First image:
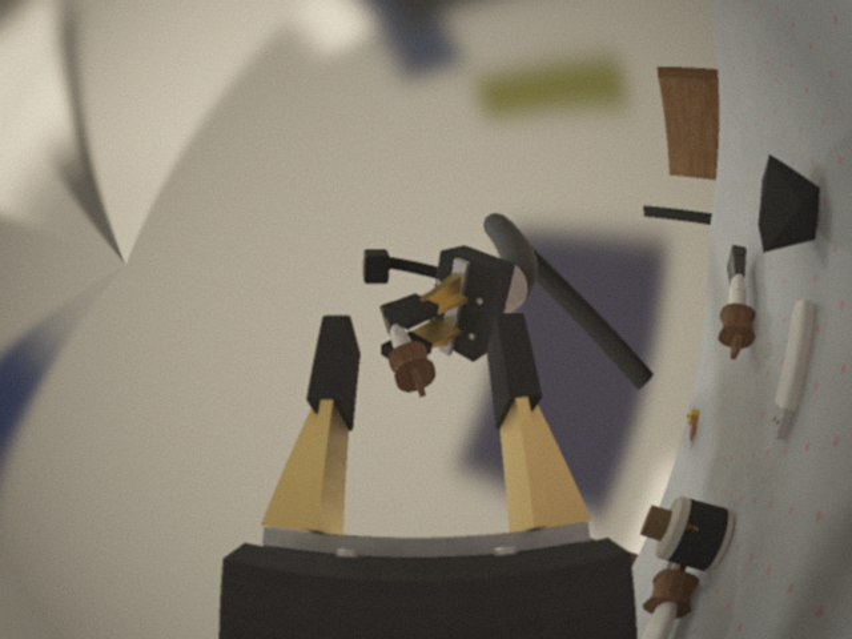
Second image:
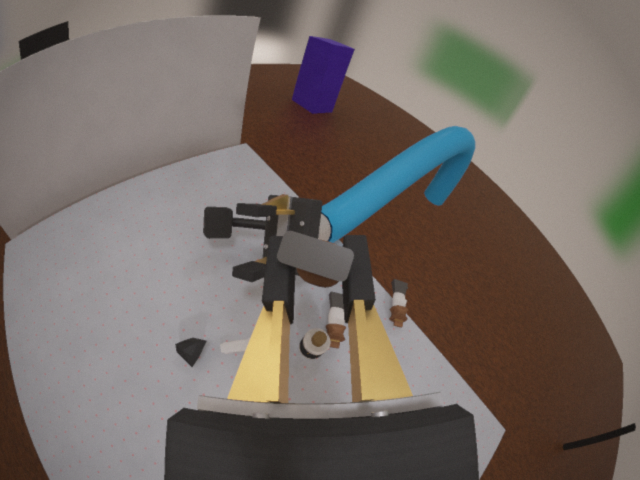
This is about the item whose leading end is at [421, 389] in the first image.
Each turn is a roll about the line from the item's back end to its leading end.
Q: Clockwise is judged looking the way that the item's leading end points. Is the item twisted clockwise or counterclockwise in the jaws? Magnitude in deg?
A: 19° clockwise

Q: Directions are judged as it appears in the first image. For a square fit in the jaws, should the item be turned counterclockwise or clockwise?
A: Clockwise

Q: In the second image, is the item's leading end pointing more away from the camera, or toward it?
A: Away

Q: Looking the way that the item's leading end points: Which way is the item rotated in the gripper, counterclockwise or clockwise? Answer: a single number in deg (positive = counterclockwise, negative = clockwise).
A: -19
